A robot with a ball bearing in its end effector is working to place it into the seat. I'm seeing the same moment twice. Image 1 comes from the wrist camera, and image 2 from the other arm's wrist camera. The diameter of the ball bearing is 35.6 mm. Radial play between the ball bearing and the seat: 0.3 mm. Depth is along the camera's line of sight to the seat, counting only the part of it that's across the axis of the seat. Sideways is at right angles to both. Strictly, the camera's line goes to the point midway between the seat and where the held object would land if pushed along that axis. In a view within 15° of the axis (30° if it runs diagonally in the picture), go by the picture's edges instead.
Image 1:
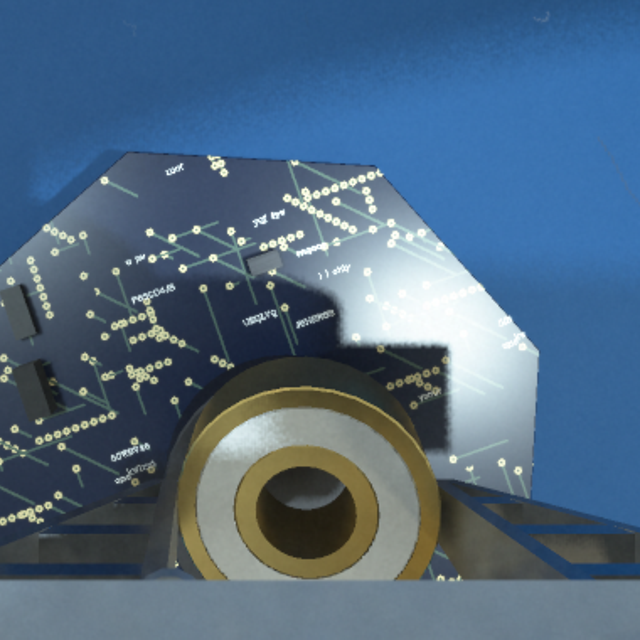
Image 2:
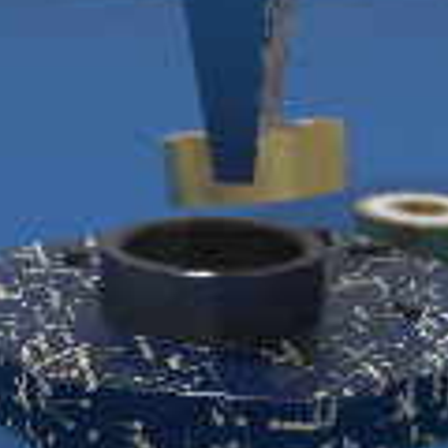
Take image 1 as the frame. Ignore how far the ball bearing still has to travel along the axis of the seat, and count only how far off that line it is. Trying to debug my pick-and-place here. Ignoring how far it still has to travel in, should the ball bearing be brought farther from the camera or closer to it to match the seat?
Farther

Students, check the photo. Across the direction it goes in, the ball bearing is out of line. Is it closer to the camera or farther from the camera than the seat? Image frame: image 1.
Closer

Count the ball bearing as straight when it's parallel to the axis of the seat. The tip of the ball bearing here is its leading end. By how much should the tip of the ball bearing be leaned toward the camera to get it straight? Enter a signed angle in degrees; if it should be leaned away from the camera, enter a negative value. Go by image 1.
-6°

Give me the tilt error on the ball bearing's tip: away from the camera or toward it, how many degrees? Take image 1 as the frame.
Toward the camera, 6°
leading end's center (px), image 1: [303, 468]
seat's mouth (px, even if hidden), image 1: [295, 501]
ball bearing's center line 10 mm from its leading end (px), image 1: [305, 501]
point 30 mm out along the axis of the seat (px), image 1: [328, 589]
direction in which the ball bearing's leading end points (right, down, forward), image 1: [0.13, -0.16, 0.98]
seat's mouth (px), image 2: [213, 242]
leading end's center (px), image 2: [259, 194]
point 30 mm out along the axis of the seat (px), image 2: [215, 90]
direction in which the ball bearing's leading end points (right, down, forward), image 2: [0.10, 0.96, 0.24]
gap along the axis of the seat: 1.02 cm
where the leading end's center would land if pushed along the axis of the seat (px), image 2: [258, 245]
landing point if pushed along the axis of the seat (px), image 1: [294, 448]

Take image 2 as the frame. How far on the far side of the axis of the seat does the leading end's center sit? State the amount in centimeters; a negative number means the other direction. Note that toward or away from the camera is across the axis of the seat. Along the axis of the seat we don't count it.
-0.08

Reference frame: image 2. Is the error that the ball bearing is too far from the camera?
No
